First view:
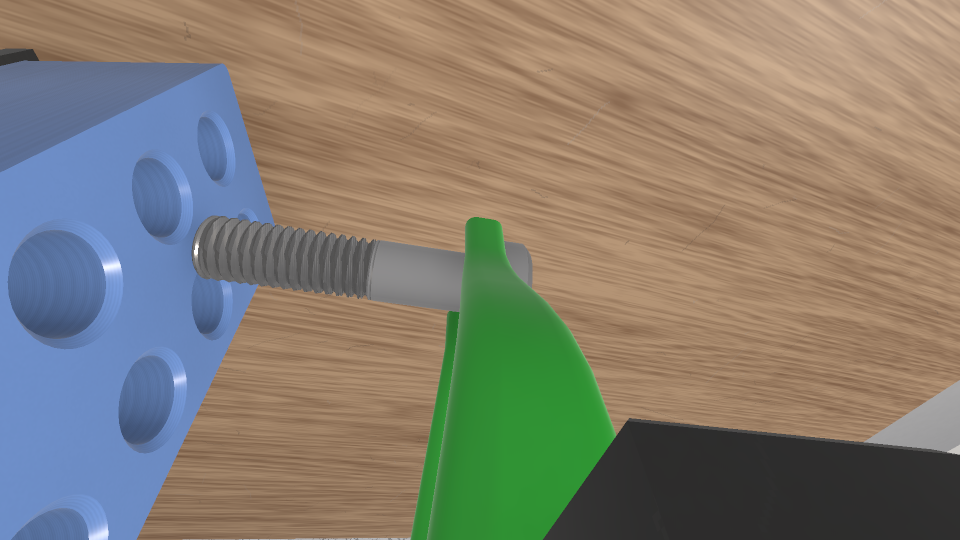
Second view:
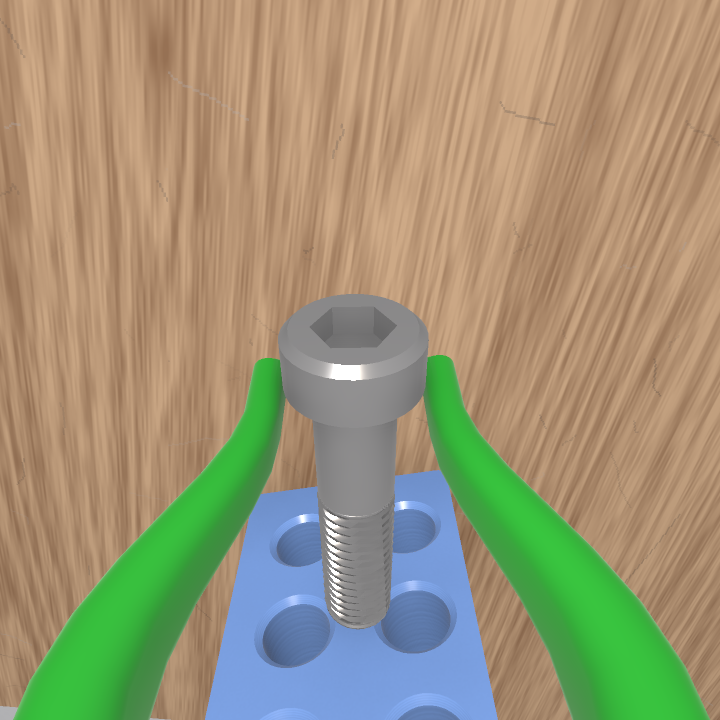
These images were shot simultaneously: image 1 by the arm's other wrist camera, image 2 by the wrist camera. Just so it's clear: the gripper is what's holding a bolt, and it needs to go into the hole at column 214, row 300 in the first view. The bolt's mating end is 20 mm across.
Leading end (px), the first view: (209, 246)
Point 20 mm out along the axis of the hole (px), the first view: (281, 296)
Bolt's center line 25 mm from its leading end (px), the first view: (295, 258)
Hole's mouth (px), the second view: (414, 614)
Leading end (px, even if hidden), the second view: (358, 599)
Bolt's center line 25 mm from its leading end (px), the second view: (357, 547)
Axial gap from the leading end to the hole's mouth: 1.9 mm
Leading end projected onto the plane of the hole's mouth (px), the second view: (359, 604)
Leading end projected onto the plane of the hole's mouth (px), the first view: (202, 246)
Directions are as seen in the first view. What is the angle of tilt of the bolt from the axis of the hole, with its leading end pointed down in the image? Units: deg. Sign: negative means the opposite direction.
-11
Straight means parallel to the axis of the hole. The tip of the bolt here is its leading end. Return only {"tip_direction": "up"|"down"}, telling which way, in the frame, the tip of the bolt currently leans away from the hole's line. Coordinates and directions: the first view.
{"tip_direction": "up"}
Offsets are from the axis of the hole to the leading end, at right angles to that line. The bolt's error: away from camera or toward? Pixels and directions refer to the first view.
Toward the camera.
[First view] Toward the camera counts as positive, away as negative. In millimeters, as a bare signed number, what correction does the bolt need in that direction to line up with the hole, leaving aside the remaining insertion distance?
-4.7
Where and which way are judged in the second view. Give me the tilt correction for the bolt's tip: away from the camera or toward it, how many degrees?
Toward the camera, 8°
